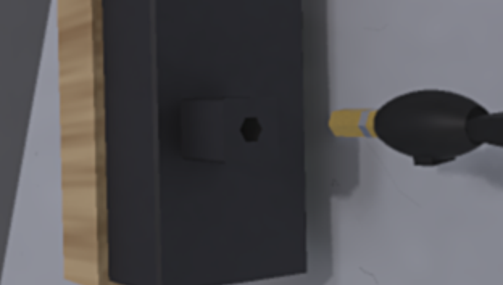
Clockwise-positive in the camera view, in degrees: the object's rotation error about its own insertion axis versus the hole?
-8.2°
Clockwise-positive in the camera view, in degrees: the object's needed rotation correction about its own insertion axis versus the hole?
8.2°
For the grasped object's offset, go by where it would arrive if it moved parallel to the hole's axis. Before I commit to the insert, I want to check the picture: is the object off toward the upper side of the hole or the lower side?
It's off toward the upper side in the picture.
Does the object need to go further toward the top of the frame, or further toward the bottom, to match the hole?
Further toward the bottom
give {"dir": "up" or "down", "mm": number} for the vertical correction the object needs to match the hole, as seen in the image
{"dir": "down", "mm": 1.6}
